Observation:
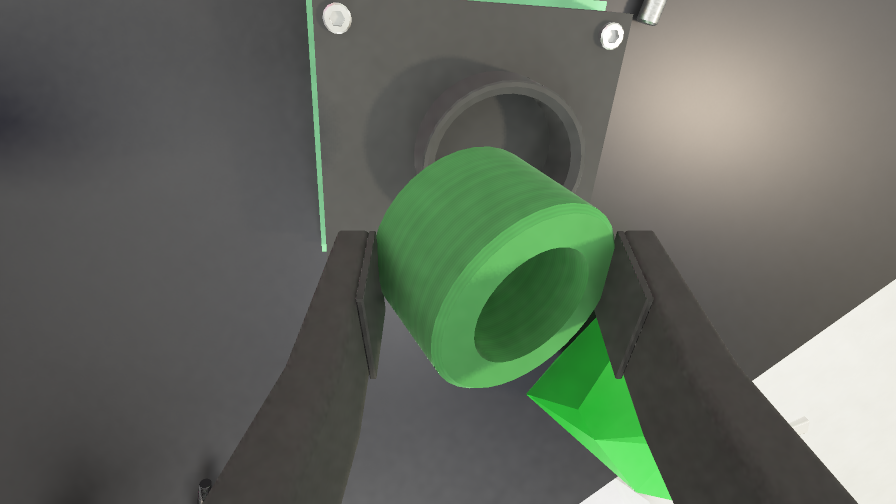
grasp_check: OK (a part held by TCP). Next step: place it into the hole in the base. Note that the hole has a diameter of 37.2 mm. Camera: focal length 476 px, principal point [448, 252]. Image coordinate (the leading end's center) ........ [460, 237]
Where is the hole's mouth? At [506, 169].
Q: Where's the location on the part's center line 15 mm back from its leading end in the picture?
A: [507, 281]
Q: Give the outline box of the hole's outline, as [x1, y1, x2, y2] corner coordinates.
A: [435, 95, 573, 233]
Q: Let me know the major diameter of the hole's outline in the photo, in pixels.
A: 147 px
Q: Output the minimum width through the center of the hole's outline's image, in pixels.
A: 128 px
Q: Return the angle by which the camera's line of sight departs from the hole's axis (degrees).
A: 26.6°
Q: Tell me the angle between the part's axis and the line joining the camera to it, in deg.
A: 47.5°
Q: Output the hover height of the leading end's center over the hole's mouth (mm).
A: 33.1 mm
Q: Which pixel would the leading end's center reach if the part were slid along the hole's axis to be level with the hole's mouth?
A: [432, 177]
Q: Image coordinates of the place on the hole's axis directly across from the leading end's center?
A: [556, 225]
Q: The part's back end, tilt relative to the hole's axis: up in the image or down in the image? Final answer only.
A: down
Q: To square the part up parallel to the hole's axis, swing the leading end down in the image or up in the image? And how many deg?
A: down, 7.7°
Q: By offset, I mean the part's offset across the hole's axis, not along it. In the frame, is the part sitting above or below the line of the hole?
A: Below
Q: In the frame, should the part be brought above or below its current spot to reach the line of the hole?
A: Above
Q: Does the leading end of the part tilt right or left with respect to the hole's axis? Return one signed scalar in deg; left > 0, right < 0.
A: 19.6
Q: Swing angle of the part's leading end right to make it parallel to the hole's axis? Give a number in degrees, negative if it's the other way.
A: 19.6
